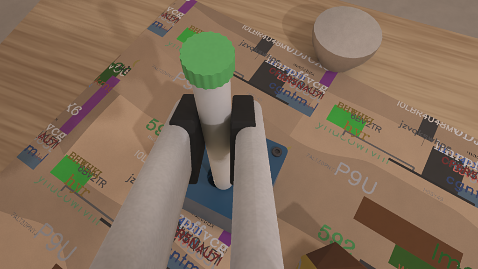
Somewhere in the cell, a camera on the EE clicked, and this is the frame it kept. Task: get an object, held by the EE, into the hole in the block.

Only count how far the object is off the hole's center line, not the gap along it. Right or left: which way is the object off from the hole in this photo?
It's off to the right.

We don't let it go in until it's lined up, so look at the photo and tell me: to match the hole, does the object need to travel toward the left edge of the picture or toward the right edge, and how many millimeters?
Toward the left edge, 2.3 mm

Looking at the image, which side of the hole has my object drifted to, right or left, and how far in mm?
Right, 2.3 mm

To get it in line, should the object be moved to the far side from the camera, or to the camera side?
To the far side from the camera, 3.8 mm.

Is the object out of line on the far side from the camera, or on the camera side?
On the camera side, 3.8 mm.

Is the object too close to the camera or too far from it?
Too close
